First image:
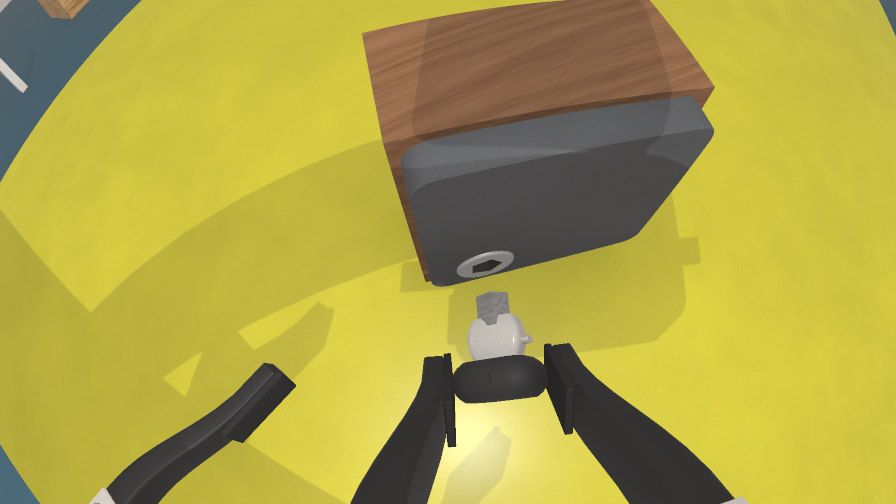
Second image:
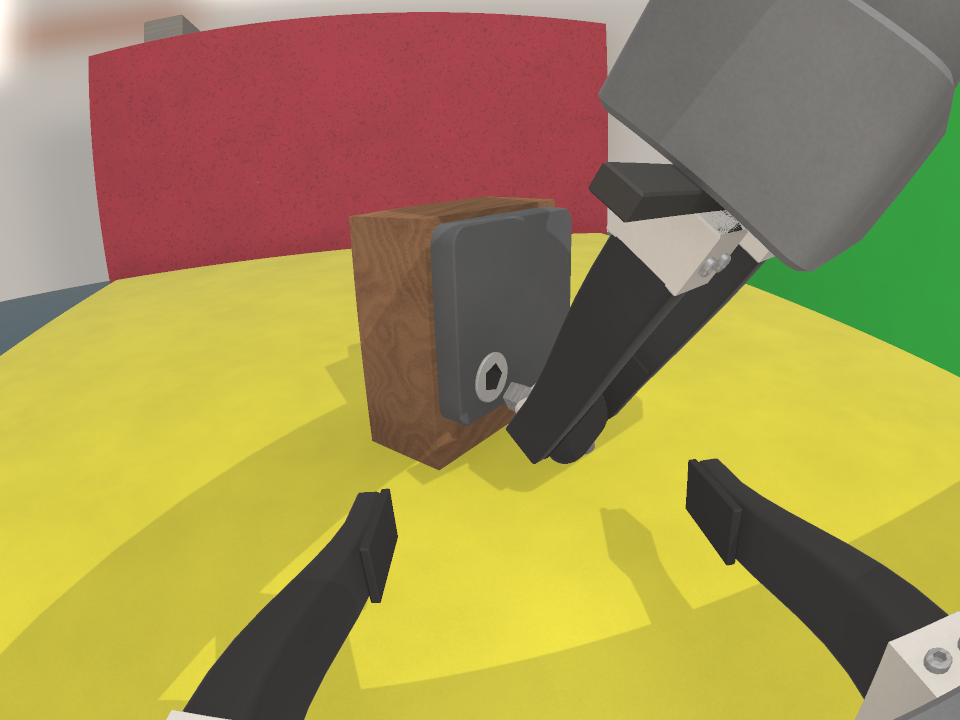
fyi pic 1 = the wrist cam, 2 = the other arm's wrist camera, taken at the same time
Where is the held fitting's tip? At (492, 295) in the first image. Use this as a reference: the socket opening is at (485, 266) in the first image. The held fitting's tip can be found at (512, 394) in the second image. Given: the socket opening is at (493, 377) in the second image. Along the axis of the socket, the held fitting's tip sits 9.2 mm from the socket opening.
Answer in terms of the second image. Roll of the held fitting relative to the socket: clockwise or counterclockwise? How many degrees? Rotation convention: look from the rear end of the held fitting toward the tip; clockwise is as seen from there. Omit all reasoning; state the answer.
counterclockwise, 27.3 degrees
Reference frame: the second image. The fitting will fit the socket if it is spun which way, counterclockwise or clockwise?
clockwise
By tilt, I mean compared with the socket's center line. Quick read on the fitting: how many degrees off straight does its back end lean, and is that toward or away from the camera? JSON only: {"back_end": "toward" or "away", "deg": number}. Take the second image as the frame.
{"back_end": "toward", "deg": 8.0}
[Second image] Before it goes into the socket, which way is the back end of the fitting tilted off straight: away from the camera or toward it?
The back end is tilted 8.0° toward the camera.
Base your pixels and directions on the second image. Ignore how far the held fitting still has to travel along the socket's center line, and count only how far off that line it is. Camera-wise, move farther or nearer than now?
Nearer
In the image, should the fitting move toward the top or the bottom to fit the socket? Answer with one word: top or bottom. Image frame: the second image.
top
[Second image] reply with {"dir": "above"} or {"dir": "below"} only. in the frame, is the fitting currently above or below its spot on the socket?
{"dir": "below"}
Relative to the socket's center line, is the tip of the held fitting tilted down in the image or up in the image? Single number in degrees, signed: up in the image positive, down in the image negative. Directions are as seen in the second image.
+4.7
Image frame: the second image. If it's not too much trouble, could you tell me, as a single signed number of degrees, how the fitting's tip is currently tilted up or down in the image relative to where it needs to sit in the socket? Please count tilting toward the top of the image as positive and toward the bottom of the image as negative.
+4.7°
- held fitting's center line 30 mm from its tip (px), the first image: (500, 382)
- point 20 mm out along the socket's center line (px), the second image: (536, 389)
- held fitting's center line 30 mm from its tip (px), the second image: (574, 419)
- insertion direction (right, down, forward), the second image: [-0.79, -0.20, 0.57]
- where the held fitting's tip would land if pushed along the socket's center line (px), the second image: (493, 388)
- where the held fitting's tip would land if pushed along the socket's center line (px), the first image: (485, 271)
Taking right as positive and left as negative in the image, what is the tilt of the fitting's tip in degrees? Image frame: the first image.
9.2°
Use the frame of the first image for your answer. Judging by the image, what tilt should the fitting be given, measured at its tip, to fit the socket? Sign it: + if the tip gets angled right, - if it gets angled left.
-9.2°
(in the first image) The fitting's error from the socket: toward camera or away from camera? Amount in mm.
Away from camera, 4.7 mm.
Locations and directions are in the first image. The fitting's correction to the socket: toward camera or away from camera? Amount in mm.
Toward camera, 4.7 mm.
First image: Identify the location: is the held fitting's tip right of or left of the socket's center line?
left
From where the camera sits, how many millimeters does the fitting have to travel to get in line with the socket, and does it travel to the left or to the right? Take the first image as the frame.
0.7 mm, to the right
